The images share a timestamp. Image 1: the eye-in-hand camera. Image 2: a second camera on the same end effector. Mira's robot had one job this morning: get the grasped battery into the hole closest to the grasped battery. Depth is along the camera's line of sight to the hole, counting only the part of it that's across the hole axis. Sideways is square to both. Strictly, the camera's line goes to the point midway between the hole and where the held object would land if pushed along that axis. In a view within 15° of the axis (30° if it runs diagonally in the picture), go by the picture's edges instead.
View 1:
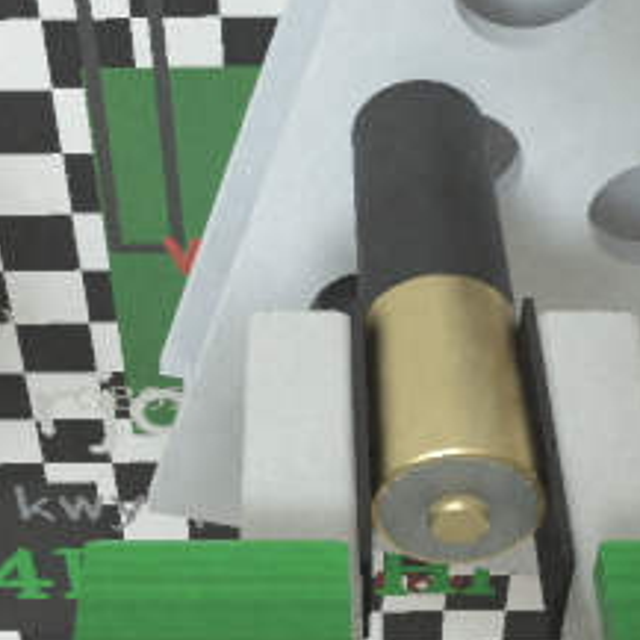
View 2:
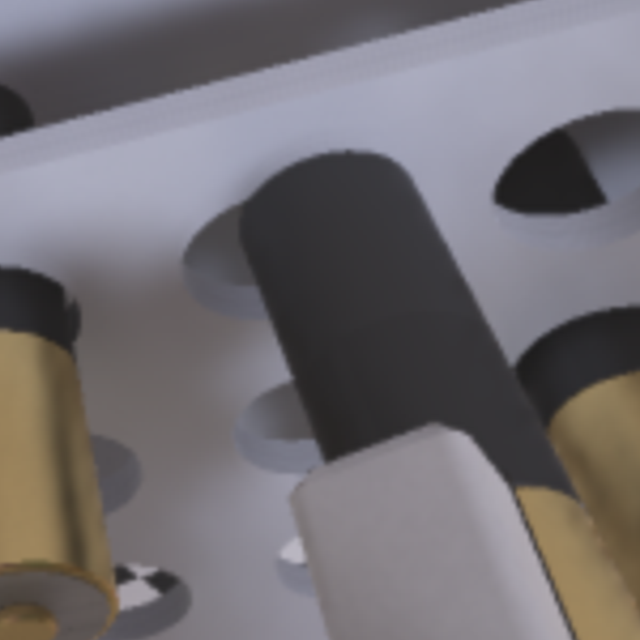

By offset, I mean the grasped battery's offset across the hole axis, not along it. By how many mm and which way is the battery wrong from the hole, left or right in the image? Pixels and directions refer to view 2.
4.6 mm right

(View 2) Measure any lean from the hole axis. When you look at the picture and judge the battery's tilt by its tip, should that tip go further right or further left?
The tip should go further right.

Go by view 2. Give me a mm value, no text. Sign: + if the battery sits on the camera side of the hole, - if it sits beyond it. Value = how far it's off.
4.8

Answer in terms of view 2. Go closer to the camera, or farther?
Farther.
